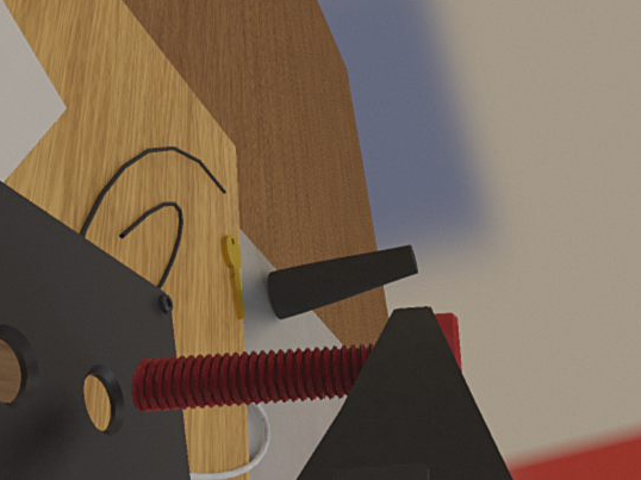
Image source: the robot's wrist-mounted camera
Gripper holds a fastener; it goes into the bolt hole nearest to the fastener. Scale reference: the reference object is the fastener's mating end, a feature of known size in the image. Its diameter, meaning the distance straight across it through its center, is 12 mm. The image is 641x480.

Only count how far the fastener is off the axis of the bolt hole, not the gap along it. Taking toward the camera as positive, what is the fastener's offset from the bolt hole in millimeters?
1 mm
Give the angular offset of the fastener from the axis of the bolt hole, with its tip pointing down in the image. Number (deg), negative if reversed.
-17.0
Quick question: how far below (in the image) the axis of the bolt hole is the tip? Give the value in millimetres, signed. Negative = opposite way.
0
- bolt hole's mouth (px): (105, 399)
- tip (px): (142, 384)
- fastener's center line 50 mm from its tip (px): (356, 370)
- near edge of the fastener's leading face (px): (130, 389)
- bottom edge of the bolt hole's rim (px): (113, 427)
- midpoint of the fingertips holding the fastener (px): (418, 358)
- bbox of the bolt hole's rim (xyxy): [88, 371, 121, 428]
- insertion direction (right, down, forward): [-0.93, 0.36, -0.02]
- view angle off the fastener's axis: 65.3°
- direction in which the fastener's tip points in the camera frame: [-1.00, 0.08, 0.03]
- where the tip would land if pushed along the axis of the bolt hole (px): (102, 400)
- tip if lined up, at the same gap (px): (144, 383)
